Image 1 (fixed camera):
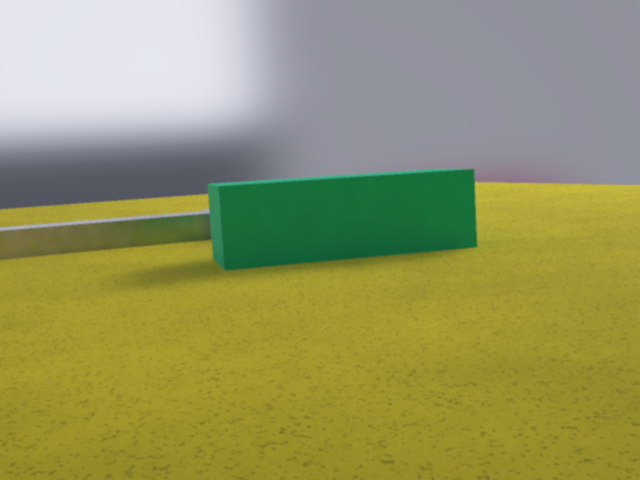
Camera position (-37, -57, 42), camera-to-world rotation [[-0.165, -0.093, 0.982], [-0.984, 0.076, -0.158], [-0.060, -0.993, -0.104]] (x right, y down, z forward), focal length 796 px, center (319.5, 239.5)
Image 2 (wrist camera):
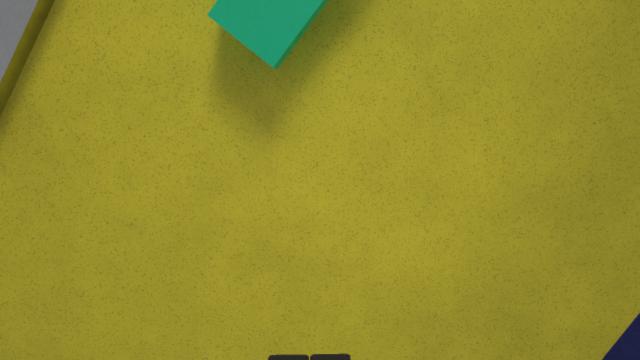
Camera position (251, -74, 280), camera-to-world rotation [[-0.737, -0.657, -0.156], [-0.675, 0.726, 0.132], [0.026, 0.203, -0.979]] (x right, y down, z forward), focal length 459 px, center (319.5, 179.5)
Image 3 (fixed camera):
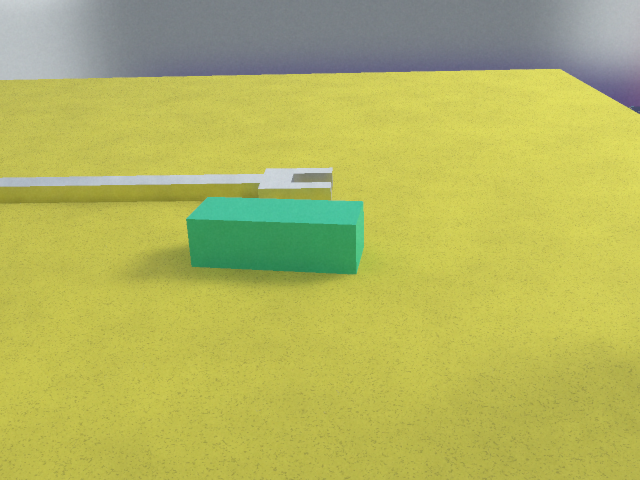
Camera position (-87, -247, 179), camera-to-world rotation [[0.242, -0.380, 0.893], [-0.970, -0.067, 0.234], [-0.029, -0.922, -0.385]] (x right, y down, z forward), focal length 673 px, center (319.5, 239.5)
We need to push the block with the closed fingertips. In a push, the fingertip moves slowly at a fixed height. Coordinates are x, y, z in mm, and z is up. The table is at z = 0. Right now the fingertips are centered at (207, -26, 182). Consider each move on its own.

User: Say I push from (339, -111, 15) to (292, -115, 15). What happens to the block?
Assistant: It slides, and turns counterclockwise by about 20° (seen from above).

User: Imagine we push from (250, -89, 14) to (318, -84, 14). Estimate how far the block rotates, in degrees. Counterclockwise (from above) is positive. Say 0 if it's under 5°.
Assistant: -42

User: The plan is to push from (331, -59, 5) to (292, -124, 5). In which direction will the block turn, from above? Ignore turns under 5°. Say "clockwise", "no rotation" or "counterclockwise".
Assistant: counterclockwise

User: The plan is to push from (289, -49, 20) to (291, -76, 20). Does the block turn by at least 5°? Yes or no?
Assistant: No

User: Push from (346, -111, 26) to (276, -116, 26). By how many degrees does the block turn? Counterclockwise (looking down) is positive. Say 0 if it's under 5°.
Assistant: 24

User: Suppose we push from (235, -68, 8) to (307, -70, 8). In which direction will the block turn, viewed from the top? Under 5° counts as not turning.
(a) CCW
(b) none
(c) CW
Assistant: c

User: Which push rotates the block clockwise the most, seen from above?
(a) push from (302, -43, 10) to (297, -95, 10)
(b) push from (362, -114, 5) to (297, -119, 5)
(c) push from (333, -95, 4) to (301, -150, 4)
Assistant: (c)

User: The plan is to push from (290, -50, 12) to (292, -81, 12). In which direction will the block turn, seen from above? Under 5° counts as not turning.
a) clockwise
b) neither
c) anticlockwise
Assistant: b
